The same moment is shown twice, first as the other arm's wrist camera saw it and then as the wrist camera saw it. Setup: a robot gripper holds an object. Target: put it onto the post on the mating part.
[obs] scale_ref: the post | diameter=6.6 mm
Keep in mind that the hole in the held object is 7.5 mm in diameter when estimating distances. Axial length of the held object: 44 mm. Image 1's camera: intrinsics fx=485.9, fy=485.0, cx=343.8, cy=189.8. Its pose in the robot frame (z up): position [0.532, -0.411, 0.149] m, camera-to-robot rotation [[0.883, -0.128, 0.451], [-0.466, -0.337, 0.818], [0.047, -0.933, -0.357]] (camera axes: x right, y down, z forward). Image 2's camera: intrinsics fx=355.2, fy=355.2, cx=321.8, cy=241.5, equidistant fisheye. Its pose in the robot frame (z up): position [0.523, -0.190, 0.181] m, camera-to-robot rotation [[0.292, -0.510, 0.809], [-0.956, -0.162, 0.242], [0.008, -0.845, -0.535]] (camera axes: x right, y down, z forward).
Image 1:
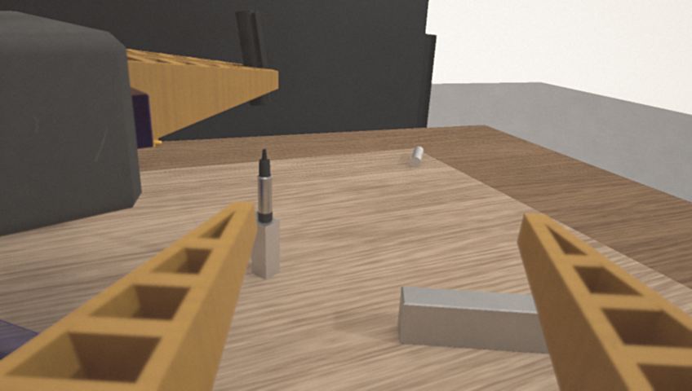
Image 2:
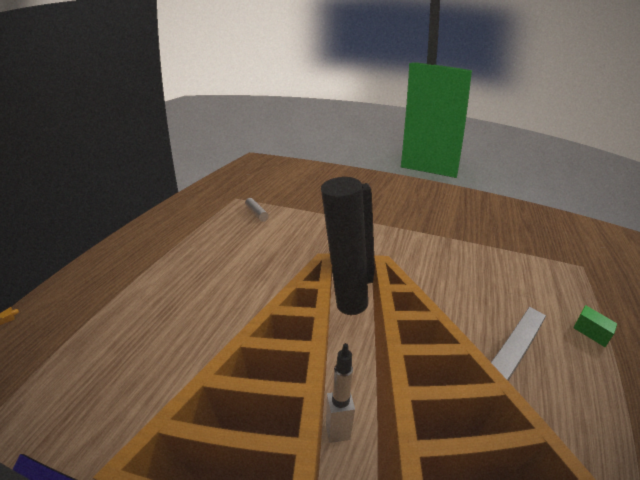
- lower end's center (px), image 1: x=260, y=103
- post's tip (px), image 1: x=264, y=149
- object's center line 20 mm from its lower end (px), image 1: x=253, y=63
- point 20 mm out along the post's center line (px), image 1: x=263, y=111
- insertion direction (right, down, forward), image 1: [-0.05, 0.93, 0.36]
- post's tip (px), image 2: x=345, y=345
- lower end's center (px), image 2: x=352, y=303
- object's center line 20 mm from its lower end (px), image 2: x=348, y=258
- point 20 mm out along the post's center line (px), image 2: x=348, y=307
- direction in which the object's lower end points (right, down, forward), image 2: [0.12, 0.80, 0.59]
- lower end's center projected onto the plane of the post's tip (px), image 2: x=348, y=350
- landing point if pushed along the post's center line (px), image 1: x=260, y=150

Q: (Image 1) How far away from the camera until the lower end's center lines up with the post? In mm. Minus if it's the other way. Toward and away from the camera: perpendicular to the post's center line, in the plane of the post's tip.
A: 2.5

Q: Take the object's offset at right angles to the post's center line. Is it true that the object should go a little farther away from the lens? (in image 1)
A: Yes

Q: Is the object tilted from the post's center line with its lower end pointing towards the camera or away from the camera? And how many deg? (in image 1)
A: 3 degrees towards

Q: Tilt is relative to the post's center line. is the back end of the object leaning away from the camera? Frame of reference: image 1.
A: yes

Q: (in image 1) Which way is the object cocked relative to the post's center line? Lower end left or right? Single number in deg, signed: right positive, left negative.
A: 8

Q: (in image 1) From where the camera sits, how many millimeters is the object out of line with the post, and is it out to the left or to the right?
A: 1.9 mm, to the left

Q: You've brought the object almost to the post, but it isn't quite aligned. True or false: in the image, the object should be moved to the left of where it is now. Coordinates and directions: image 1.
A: False

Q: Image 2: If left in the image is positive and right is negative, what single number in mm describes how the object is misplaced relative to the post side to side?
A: -1.2 mm

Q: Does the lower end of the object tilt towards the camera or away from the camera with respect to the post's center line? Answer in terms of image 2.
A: away

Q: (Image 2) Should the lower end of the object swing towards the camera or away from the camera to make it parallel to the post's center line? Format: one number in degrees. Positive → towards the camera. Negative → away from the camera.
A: 5
